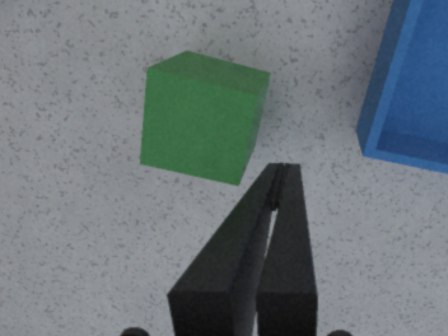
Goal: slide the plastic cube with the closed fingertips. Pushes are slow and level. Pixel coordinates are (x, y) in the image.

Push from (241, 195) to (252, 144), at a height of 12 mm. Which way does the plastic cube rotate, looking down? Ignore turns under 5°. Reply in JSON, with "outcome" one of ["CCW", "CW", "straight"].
{"outcome": "CCW"}
